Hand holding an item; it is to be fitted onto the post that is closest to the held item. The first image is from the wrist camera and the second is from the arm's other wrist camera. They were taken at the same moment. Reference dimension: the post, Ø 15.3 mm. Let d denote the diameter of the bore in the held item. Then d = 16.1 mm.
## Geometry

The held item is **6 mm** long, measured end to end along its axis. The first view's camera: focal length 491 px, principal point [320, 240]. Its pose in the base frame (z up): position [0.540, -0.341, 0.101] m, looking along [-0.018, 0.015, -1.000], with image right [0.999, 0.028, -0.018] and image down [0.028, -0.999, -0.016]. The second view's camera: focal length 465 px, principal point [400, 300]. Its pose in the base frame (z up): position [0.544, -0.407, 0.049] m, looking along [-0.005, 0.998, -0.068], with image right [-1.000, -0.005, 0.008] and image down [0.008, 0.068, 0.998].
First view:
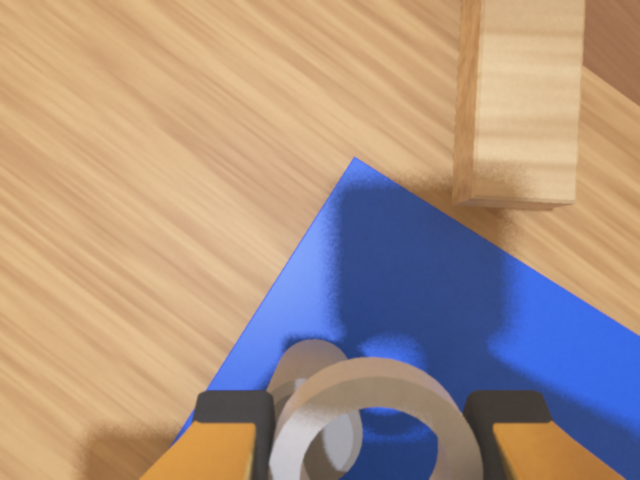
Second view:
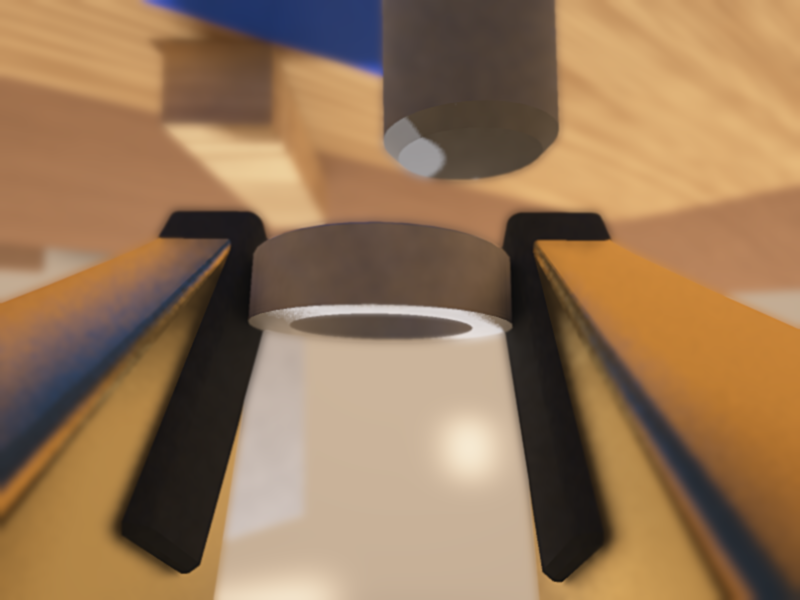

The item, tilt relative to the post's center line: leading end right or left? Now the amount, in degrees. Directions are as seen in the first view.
Left, 0.7°
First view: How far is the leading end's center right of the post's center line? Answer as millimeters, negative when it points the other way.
7.9
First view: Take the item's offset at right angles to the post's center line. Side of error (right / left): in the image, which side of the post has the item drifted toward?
Right
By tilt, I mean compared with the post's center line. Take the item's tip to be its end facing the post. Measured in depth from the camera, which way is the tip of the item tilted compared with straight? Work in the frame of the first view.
Toward the camera
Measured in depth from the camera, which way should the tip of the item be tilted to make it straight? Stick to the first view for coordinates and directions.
Away from the camera
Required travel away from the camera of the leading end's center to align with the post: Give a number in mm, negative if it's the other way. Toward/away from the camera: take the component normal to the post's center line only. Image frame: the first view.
1.8
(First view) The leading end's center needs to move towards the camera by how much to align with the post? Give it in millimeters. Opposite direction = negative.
-1.8
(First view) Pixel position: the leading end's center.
[369, 449]
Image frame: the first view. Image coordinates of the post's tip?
[307, 436]
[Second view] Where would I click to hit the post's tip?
[469, 158]
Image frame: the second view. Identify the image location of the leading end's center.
[383, 264]
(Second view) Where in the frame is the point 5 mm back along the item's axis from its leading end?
[381, 318]
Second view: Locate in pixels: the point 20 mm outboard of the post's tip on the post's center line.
[473, 386]
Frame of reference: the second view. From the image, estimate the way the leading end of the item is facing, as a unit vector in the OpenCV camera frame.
[0.01, -0.98, 0.20]
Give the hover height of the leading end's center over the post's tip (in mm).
9.1 mm
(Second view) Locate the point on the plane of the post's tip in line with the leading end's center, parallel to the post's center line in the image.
[382, 168]
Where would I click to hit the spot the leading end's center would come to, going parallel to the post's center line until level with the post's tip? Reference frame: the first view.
[364, 421]
